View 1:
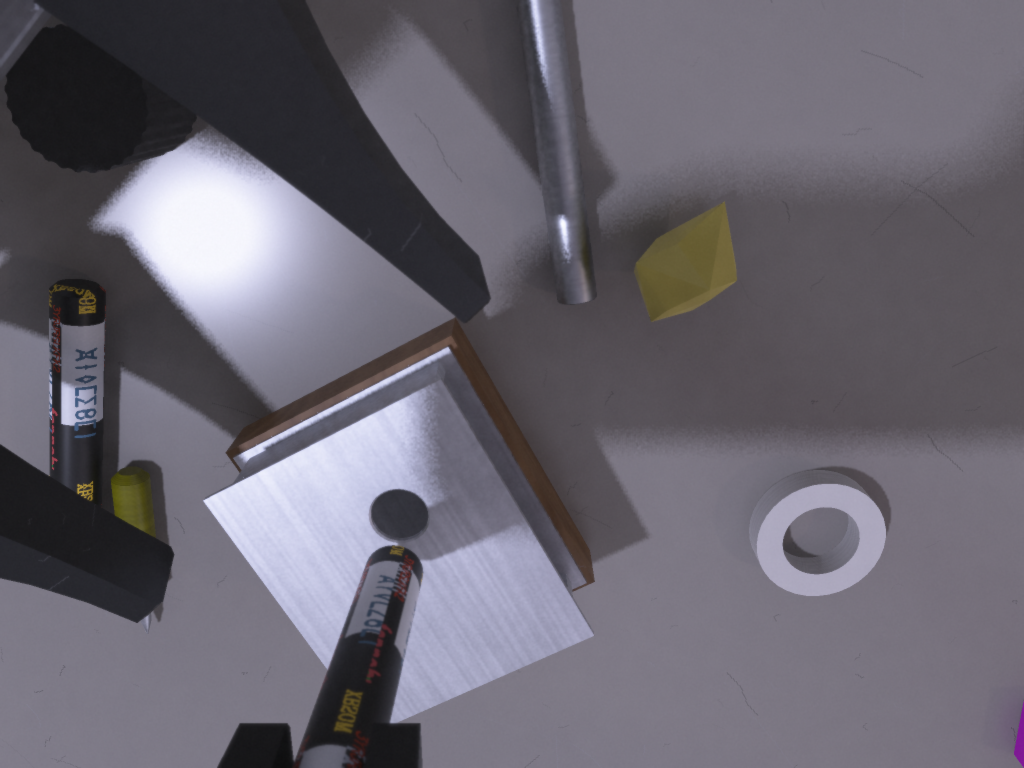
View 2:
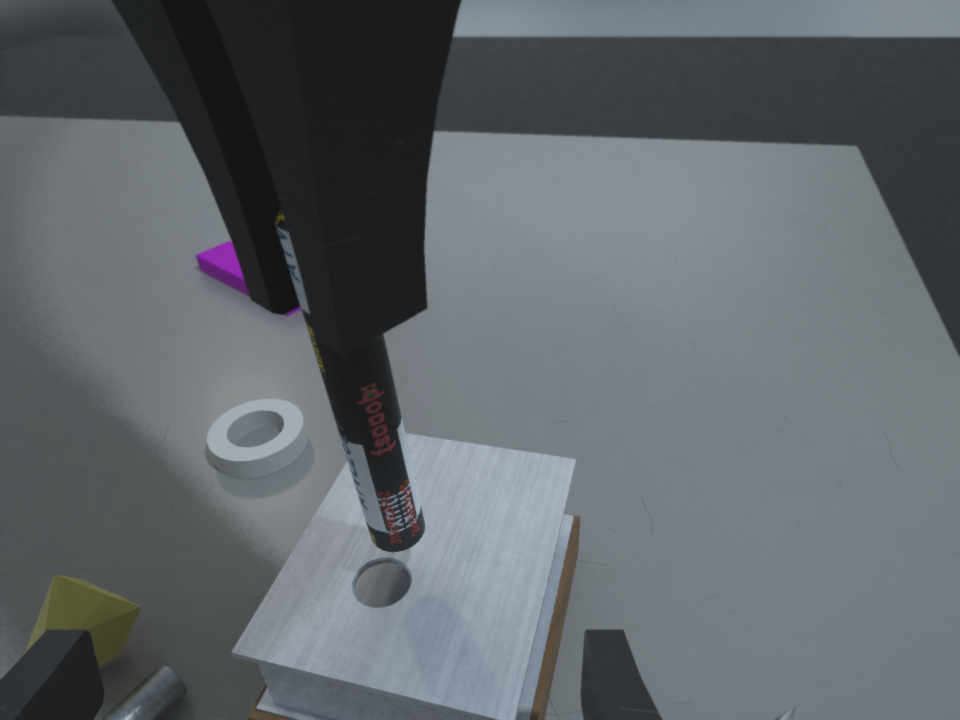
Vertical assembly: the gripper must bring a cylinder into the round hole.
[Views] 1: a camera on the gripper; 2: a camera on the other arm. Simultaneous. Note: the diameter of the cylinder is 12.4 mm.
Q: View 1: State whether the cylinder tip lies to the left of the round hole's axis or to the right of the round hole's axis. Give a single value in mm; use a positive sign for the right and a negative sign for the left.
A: 1.8
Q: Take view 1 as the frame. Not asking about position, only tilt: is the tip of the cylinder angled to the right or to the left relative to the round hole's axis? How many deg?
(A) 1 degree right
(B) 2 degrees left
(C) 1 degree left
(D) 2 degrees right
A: D
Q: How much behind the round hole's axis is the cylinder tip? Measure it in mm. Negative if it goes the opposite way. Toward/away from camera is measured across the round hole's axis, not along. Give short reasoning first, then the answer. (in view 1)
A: View 1: tip at (395, 568), round hole at (399, 516)
View 2: tip at (398, 532), round hole at (381, 581)
Let g be the gap along the axis, d the offset away from view 1's camera, and s the offset to the right in view 1
s ≈ 1.8 mm
In view 1 it looks 11.0 mm out along the axis: 0.49 g + 0.87 d - 0.01 s = 11.0
In view 2 it looks 5.8 mm across the axis (right is positive): 0.96 d - 0.28 s = 5.8
Solving: g = 10.8 mm, d = 6.6 mm
So: 6.6
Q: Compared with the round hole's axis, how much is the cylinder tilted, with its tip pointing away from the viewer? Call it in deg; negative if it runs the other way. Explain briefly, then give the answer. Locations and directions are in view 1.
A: If it were straight, the cylinder would be seen about 33° from end-on
It's seen about 29° from end-on
Its back end leans 33 - 29 = 4° toward the viewer, so its tip points away from the viewer
So: 4
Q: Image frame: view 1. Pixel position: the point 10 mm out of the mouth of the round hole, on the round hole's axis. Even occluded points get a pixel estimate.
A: (393, 539)
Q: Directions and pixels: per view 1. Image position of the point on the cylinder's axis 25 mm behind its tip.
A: (376, 632)
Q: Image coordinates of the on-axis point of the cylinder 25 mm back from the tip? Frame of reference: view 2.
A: (378, 456)
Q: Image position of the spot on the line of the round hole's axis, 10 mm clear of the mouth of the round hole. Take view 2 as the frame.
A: (376, 553)
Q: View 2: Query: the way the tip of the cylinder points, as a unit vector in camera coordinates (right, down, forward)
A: [0.09, 0.77, 0.63]
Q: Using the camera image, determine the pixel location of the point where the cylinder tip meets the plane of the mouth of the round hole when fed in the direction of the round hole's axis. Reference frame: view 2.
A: (404, 563)
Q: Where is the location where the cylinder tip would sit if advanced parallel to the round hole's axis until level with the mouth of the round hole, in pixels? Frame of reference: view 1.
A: (401, 542)
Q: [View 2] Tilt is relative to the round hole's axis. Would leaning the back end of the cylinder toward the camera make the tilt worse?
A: Yes
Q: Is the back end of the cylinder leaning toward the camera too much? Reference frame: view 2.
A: Yes
